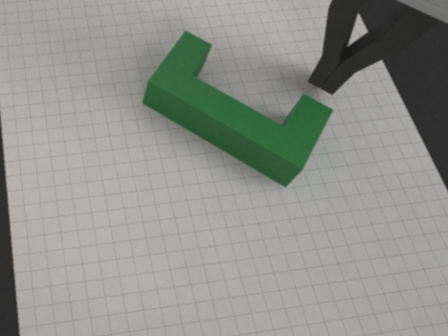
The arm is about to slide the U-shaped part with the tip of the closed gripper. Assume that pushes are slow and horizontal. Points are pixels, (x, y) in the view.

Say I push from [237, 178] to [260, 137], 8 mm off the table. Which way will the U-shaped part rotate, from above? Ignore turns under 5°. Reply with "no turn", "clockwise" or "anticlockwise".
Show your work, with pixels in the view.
In the view, it goes mostly up.
The center of mass is at [230, 112]. Projected to the push's height, it's at [227, 116].
The push's line passes right of the center of mass.
Pushing up, right of the center of mass, turns it counterclockwise.
Answer: anticlockwise
